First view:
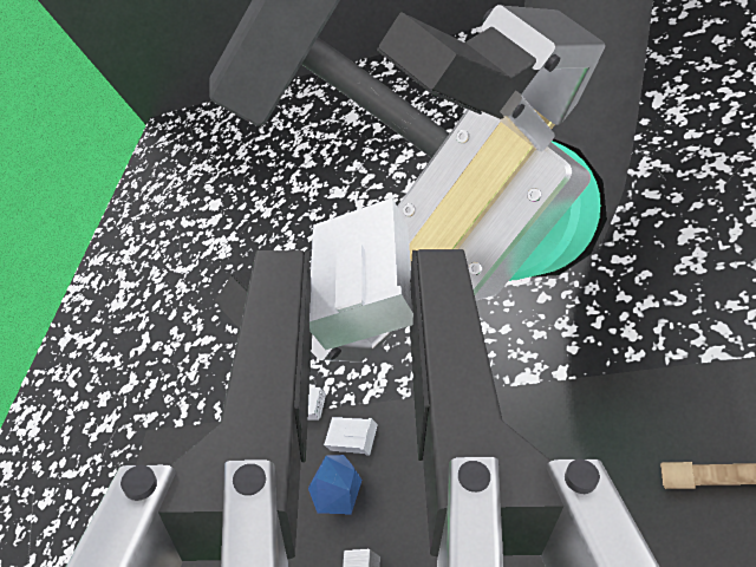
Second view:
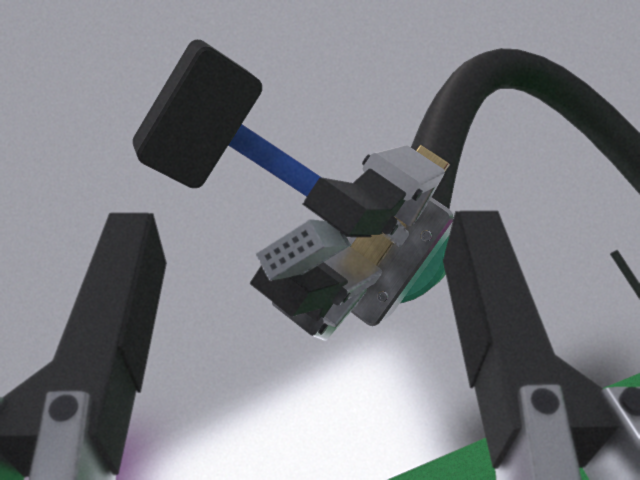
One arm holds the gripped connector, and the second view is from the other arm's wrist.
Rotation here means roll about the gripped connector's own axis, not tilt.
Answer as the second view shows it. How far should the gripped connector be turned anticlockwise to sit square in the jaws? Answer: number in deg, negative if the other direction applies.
+24
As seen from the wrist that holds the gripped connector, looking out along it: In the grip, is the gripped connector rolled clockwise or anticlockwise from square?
Anticlockwise
